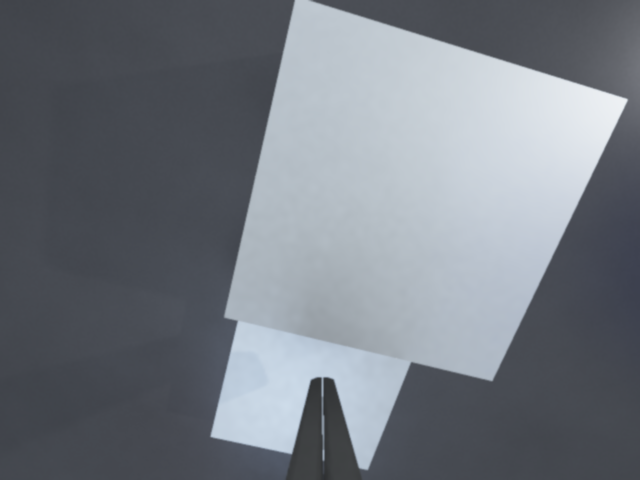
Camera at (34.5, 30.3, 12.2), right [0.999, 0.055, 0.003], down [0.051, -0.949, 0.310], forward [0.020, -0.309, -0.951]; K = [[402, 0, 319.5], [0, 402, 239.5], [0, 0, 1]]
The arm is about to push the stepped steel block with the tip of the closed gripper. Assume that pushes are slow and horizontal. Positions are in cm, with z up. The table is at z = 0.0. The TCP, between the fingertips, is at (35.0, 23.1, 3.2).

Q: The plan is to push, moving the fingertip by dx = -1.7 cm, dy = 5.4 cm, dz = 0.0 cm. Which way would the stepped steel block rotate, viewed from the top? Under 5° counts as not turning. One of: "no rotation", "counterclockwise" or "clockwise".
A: clockwise
